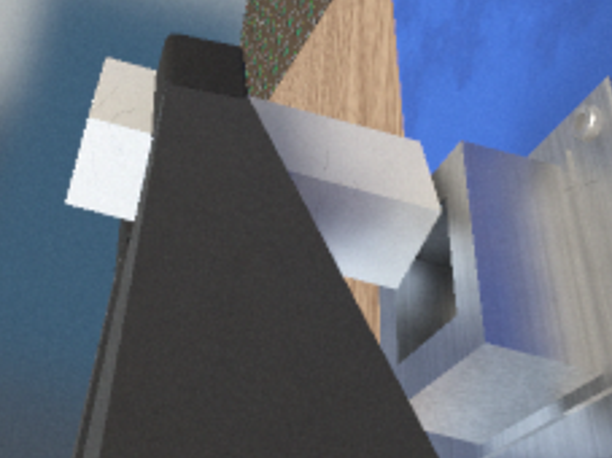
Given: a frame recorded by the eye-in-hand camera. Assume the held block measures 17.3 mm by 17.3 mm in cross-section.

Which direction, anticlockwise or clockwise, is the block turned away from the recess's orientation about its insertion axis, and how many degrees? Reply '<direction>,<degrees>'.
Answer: anticlockwise,17

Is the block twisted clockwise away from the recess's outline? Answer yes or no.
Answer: No

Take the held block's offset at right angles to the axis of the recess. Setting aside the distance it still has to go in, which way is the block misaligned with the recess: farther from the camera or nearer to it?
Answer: Farther

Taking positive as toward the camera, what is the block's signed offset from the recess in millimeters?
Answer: -6.6 mm

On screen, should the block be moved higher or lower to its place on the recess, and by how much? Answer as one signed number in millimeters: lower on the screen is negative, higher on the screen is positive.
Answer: -9.6 mm
